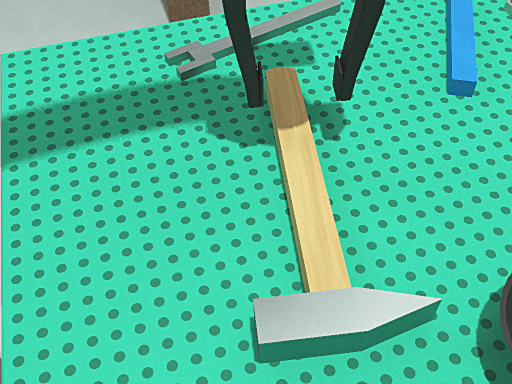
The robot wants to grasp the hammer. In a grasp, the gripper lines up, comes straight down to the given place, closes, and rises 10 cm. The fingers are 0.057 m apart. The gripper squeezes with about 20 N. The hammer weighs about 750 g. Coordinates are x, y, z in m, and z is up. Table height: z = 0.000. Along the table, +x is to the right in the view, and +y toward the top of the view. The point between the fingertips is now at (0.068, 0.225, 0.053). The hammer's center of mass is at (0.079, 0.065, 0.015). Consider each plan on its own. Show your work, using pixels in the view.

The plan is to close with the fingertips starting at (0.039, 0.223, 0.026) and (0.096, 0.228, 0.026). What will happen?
Open fingertips: (262, 123) and (331, 117)
Their height above the table: 0.026 m
Way in: clear.
Between the pads: nothing. They close 0.003 m short of it.
Answer: The fingers miss it, and close on air.

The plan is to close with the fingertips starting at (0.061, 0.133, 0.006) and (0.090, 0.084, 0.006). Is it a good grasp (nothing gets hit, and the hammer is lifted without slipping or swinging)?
Open fingertips: (293, 225) and (337, 282)
Their height above the table: 0.006 m
Way in: a finger hits the hammer at (346, 267).
Answer: No
